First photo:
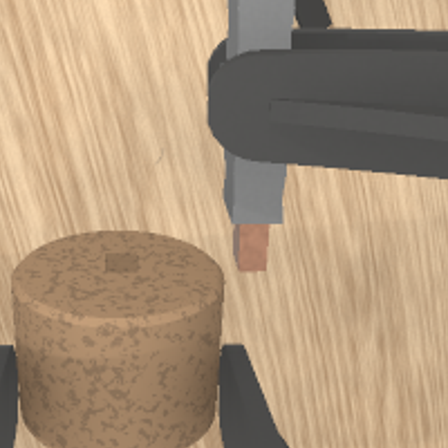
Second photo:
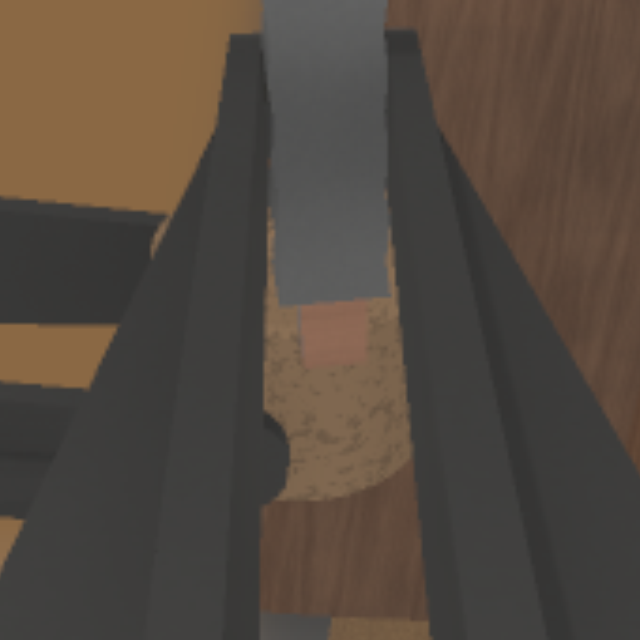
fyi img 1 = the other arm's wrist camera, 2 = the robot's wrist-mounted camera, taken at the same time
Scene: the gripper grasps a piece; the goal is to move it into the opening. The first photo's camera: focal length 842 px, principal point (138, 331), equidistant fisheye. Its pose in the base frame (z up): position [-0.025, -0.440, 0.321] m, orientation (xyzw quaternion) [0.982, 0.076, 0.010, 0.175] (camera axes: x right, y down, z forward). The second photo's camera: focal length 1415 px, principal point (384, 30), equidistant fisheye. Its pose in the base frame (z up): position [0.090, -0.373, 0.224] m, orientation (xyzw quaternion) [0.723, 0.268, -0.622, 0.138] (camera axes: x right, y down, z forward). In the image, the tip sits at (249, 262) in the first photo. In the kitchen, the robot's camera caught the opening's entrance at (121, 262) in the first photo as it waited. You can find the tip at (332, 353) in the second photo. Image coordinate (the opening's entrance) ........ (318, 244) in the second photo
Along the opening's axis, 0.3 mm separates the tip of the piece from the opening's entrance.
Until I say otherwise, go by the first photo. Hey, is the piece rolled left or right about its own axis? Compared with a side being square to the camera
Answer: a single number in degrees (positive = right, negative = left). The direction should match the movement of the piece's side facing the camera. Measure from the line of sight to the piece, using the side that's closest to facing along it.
10
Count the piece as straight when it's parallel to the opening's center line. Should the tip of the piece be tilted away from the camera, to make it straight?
No
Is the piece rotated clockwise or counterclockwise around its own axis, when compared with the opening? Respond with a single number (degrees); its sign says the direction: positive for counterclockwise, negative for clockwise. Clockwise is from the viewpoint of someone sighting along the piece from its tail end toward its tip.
1
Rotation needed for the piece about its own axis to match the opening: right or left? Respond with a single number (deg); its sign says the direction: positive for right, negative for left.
-1
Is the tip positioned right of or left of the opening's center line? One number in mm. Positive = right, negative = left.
19
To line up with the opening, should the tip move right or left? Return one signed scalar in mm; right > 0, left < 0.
-19
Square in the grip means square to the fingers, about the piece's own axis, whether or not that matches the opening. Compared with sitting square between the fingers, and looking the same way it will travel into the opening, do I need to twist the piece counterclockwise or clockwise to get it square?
clockwise
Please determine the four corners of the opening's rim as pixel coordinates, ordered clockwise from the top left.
(105, 253), (137, 253), (138, 272), (105, 272)
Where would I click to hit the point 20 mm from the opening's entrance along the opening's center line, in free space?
(121, 133)
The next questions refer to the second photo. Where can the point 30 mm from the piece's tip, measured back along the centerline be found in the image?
(323, 76)
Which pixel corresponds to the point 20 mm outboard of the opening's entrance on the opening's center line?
(321, 81)
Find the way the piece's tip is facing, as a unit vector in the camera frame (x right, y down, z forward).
[0.01, 0.91, 0.42]
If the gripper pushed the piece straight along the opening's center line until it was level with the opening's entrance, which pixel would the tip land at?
(332, 355)
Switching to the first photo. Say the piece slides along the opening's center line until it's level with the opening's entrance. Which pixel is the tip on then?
(249, 264)
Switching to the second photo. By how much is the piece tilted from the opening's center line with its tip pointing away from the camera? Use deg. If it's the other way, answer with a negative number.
-1
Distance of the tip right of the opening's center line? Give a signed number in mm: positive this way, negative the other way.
2
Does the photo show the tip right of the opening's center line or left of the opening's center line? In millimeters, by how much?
right, 2 mm
